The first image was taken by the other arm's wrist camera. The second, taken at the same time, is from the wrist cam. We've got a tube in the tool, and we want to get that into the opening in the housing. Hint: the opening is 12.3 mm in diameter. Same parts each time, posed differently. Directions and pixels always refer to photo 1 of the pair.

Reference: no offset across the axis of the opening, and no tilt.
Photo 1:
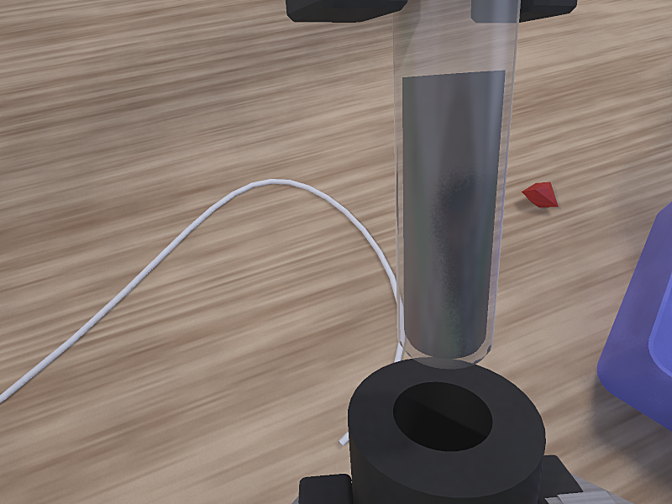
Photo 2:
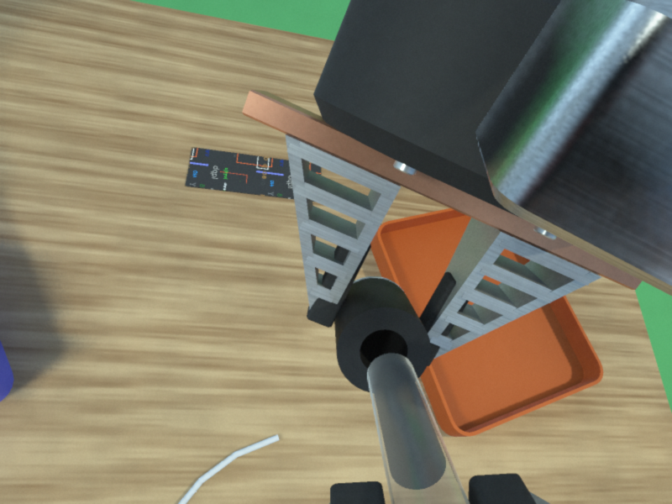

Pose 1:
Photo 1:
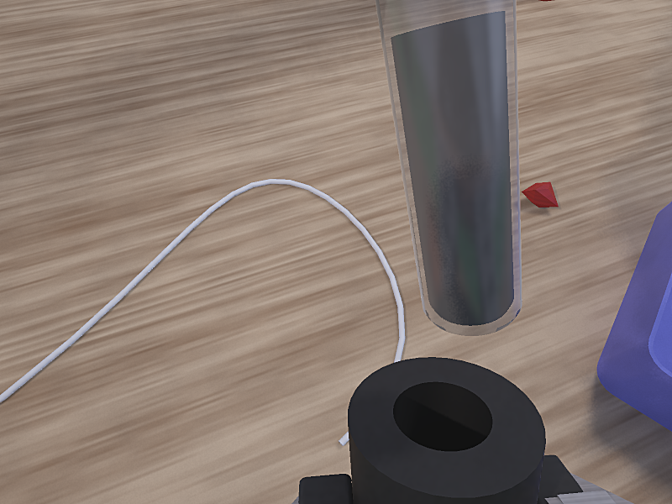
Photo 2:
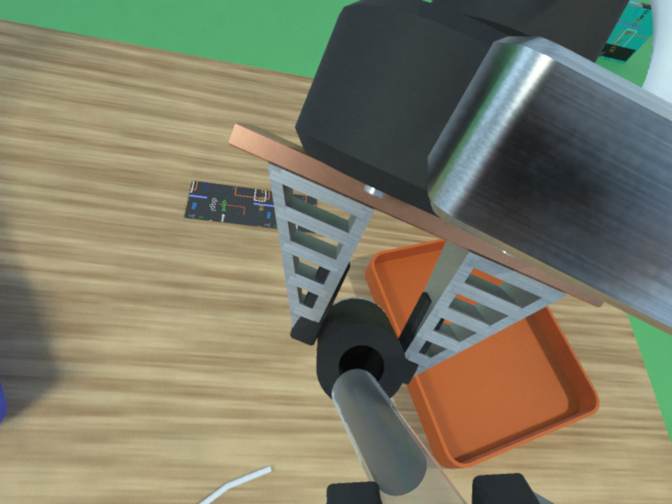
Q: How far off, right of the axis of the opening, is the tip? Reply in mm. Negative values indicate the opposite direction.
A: 2.9
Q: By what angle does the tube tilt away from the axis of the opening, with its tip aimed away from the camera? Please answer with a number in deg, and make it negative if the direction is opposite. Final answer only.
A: 9
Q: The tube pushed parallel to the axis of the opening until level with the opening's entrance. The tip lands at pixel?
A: [465, 409]

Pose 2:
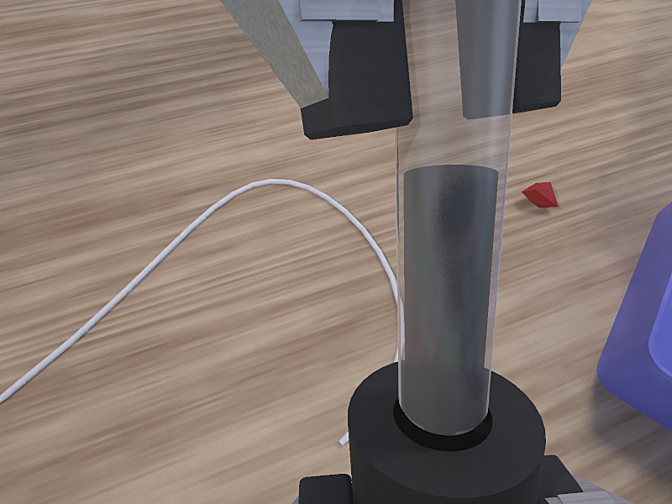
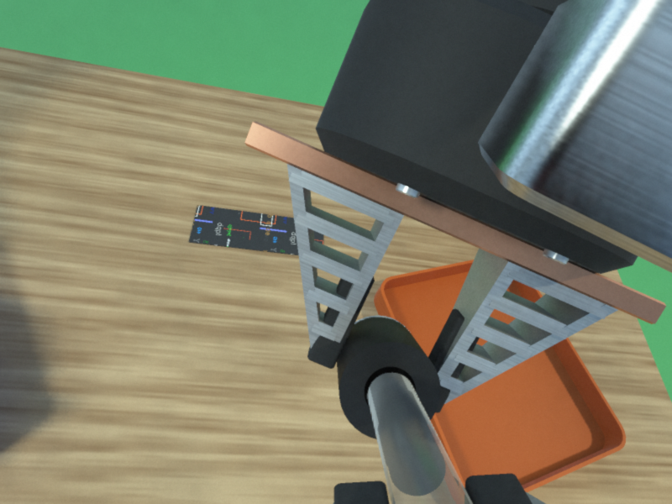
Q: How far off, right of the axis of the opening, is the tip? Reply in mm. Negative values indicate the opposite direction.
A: 0.1
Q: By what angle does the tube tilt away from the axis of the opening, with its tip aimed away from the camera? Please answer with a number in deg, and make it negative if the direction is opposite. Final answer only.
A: 0
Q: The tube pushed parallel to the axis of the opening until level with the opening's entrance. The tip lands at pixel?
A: [442, 412]
